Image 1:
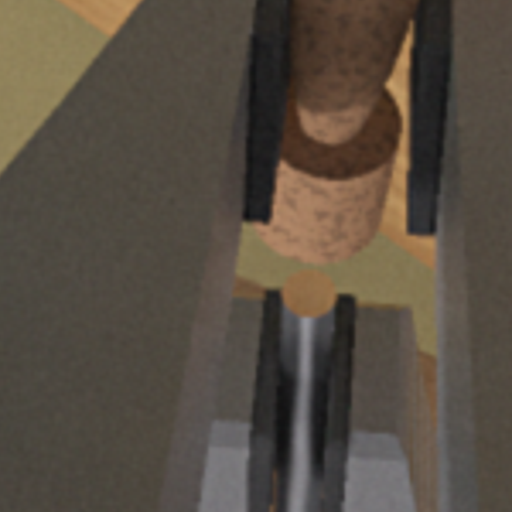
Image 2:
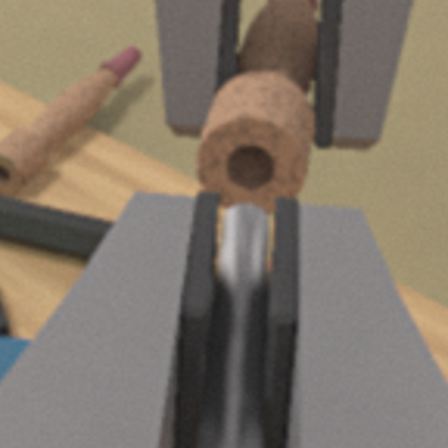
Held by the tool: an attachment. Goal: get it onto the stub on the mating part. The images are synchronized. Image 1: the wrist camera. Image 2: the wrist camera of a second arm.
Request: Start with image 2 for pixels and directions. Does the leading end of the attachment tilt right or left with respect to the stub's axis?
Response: Left

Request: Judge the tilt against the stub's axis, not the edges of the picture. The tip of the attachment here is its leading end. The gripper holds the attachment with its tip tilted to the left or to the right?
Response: The tip is tilted to the left.
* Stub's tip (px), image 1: x=309, y=293
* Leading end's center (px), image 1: x=314, y=203
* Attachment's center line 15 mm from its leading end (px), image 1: x=334, y=98
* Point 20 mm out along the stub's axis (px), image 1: x=316, y=161
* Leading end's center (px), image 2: x=250, y=167
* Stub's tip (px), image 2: x=245, y=226
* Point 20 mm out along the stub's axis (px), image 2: x=251, y=143
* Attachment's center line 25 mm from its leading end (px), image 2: x=272, y=80
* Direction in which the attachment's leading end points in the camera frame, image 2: [-0.12, 0.33, -0.94]
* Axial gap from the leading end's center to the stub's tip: 1.4 cm
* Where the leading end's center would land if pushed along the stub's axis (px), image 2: x=246, y=226
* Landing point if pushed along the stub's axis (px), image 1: x=309, y=293
